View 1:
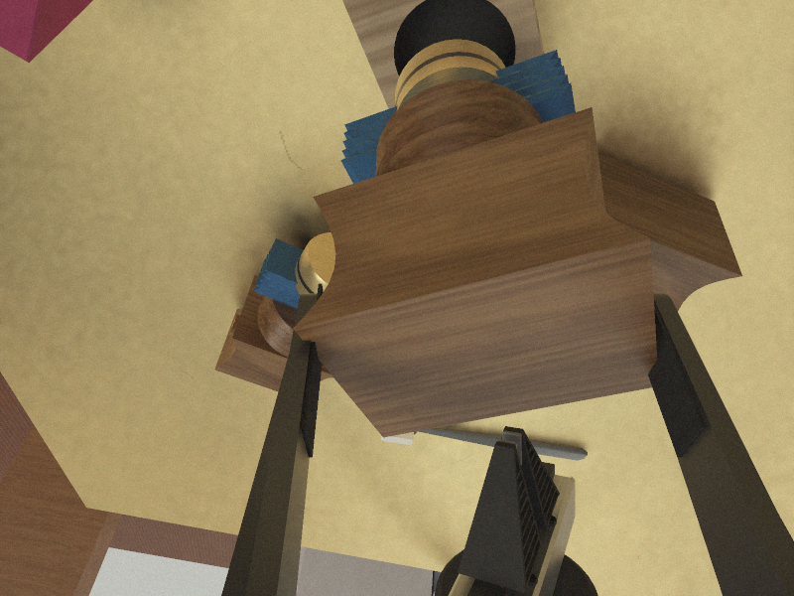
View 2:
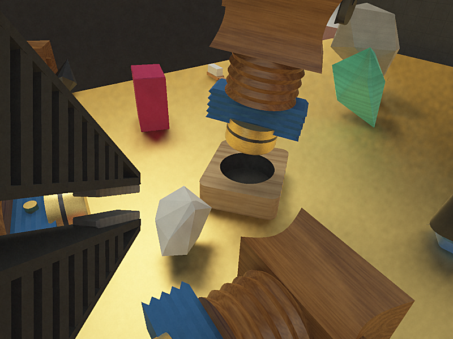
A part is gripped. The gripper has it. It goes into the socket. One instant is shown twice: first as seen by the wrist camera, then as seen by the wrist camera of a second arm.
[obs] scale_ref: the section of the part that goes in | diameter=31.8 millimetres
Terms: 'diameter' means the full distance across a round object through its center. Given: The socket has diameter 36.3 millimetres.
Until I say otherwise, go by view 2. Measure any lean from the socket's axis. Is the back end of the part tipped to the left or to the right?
right

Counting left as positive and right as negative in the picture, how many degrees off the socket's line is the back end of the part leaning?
-7°

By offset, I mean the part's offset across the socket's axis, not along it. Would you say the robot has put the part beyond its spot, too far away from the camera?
No
